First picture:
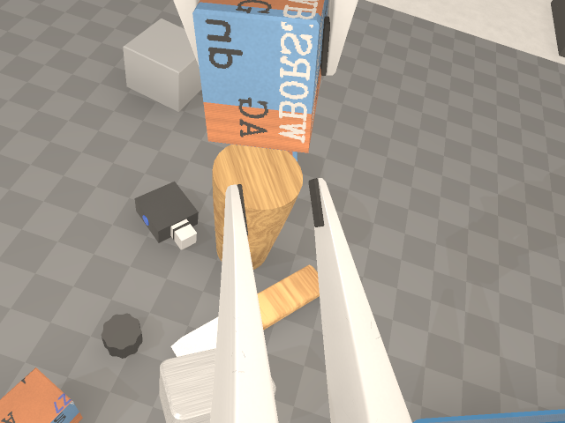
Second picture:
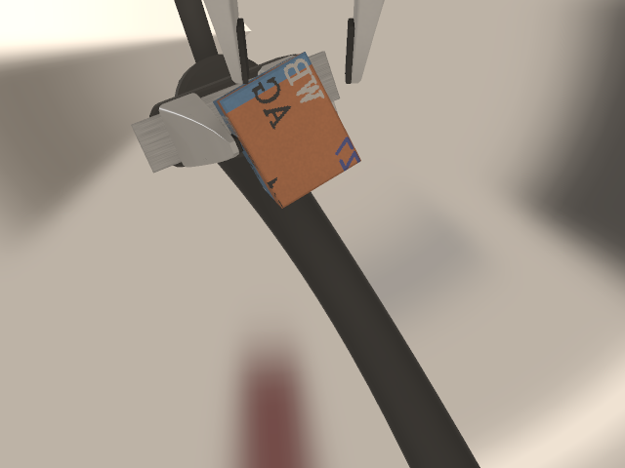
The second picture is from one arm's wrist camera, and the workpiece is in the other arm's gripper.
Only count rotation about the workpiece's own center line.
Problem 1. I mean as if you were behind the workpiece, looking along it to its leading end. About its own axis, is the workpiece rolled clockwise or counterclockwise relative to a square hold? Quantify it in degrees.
clockwise, 9 degrees
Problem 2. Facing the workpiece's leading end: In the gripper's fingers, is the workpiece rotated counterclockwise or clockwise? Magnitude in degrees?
counterclockwise, 9 degrees
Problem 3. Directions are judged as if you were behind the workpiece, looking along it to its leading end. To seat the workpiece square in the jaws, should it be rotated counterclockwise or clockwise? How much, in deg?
counterclockwise, 9 degrees
